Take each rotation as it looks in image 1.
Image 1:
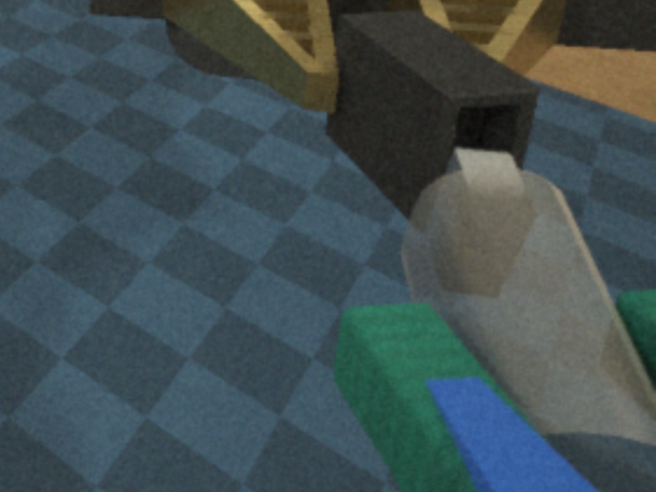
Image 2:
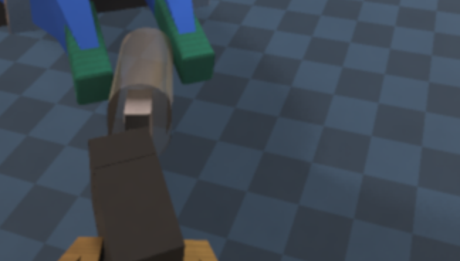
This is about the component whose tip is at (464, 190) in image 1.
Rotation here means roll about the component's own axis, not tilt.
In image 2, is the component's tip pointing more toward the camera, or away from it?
Toward

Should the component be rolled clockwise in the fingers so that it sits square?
Yes
